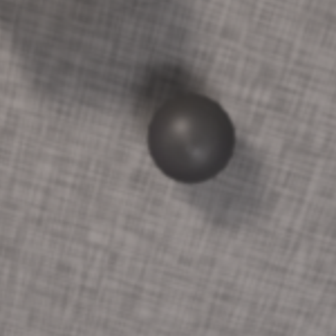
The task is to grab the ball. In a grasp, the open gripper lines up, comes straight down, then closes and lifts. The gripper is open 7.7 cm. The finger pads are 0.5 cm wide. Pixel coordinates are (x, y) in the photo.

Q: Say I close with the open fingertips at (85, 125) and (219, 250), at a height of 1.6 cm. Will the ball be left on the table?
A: Yes
